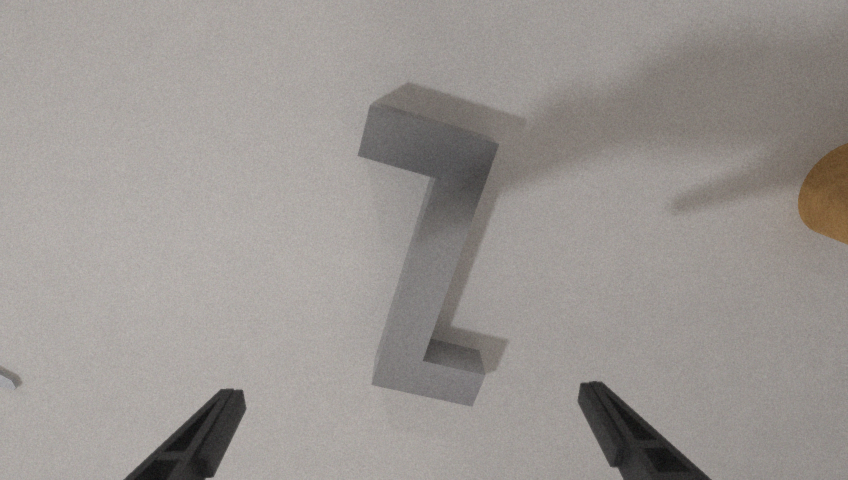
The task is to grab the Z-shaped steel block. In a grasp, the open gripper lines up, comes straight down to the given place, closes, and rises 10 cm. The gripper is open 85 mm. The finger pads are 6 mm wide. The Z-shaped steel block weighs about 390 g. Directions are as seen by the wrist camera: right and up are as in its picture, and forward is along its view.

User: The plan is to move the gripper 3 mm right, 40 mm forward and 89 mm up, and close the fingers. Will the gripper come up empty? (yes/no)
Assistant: yes

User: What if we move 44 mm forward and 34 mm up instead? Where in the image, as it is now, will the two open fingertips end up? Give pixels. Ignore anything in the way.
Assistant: (296, 258) and (534, 255)

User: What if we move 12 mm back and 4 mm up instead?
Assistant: (223, 401) and (596, 393)
